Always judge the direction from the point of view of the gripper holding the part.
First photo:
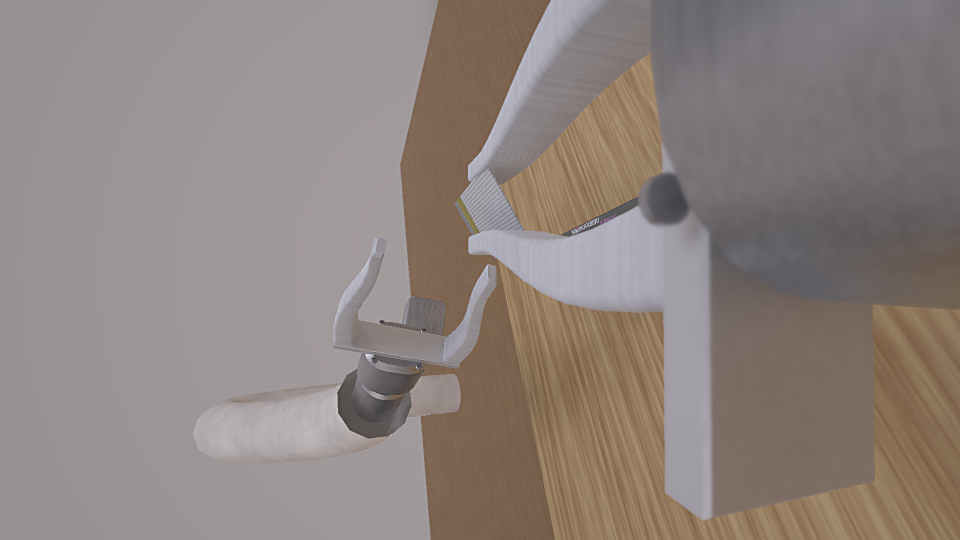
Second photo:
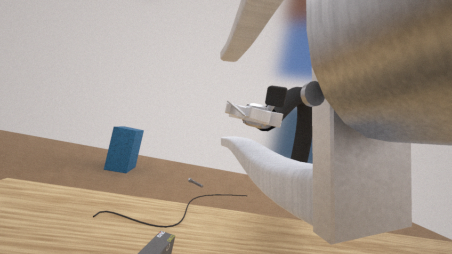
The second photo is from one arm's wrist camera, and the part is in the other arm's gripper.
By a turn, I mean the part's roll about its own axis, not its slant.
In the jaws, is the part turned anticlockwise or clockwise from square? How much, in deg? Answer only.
anticlockwise, 29°
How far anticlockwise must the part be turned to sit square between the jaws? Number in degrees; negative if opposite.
-29
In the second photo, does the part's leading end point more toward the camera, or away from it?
toward
